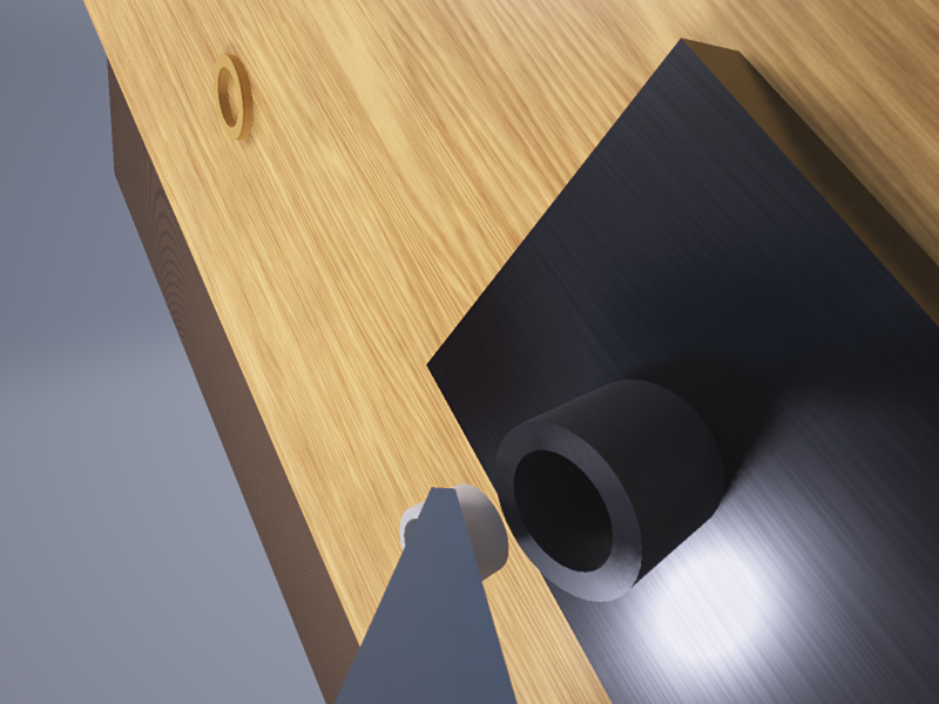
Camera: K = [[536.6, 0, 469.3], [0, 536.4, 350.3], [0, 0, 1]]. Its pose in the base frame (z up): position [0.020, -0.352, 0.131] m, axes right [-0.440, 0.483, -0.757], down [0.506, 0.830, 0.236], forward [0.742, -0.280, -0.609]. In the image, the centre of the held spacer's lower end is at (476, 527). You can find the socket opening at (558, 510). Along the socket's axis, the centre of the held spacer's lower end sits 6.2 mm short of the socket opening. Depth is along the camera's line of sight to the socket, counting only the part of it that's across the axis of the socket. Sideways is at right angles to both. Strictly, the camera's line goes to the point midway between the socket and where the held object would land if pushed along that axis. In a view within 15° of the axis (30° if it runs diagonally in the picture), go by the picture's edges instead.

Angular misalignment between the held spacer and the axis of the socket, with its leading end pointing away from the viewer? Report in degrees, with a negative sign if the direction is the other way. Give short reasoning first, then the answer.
If it were straight, the held spacer would be seen about 59° from end-on
It's seen about 57° from end-on
Its tail end leans 59 - 57 = 2° toward the viewer, so its leading end points away from the viewer
So: 2
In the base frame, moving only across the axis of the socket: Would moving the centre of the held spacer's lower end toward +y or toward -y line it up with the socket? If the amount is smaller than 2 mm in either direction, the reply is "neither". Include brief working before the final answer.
Move toward the bottom of the picture ≈ 6.0 mm, along [-0.03, 1.00, 0.00]
Move away from the viewer ≈ -22.0 mm, along [1.00, 0.03, 0.00]
y: 6.0 × 1.0 + -22.0 × 0.03 = 5.3 mm
So: +y
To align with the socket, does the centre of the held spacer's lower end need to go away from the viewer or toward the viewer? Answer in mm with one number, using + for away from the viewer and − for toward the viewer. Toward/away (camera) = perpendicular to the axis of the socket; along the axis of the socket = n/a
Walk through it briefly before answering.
Leading end at (476, 527), socket at (558, 510)
Gap along the axis ≈ 6.2 mm
Pushed straight in, it lands at (495, 516)
Its miss has a component of 57.4 px away from the viewer
Scale that way ≈ 2.6 px/mm
Offset = 57.4 / 2.6 = 22.1 mm
So: -22.1
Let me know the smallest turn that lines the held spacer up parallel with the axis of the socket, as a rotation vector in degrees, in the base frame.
[-1, 3, 0]
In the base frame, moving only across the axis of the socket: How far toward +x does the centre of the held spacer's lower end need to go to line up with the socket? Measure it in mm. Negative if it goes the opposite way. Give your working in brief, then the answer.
Move toward the bottom of the picture ≈ 6.0 mm, along [-0.03, 1.00, 0.00]
Move away from the viewer ≈ -22.0 mm, along [1.00, 0.03, 0.00]
x: 6.0 × -0.03 + -22.0 × 1.0 = -22.2 mm
So: -22.2
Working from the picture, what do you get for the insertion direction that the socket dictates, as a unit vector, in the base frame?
[0.00, 0.00, -1.00]
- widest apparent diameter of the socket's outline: 135 px
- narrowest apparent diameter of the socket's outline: 81 px
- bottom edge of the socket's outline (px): (594, 570)
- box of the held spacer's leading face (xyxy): [447, 483, 508, 571]
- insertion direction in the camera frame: [0.76, -0.24, 0.61]
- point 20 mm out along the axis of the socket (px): (488, 555)
